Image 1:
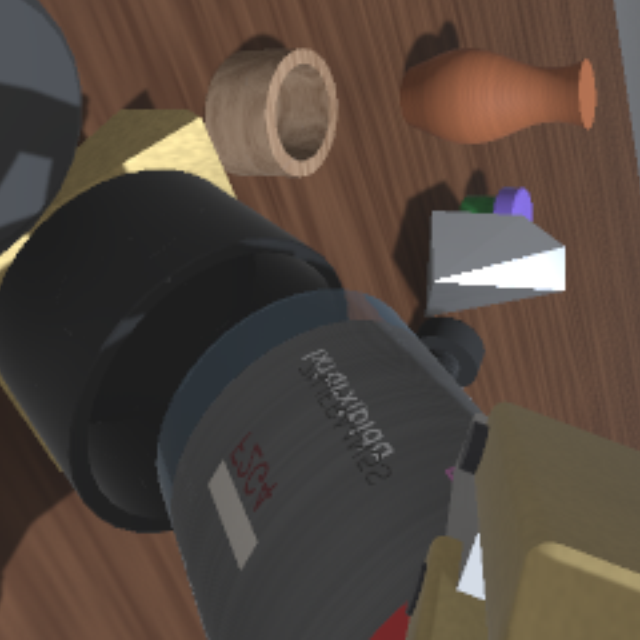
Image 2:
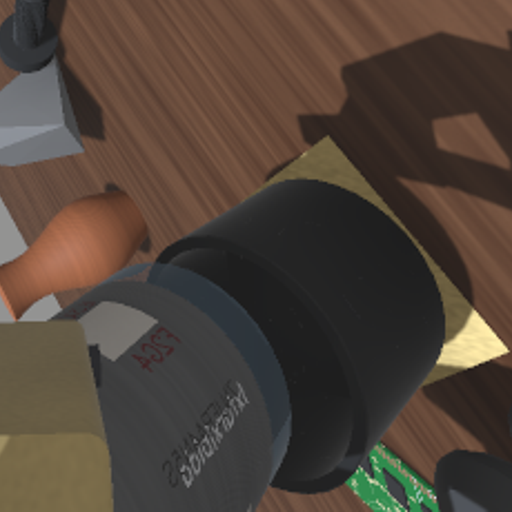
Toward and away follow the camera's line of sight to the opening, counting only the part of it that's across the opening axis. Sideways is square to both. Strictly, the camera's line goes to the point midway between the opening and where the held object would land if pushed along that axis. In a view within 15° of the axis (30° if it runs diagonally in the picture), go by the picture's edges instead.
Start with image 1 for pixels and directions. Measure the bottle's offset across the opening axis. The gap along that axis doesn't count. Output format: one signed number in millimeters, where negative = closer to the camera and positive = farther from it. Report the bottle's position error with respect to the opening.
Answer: 6
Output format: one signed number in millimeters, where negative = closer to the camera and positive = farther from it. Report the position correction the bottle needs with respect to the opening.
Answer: -6
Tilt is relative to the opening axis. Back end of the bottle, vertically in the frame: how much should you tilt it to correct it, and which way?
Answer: 11.1°, up
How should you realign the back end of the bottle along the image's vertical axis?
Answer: Tilt it up
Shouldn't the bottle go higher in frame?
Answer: No
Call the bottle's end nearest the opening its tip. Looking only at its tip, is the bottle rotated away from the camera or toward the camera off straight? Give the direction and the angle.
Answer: Away from the camera, 6.5°
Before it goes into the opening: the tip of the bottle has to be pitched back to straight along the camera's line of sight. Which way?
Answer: Toward the lens
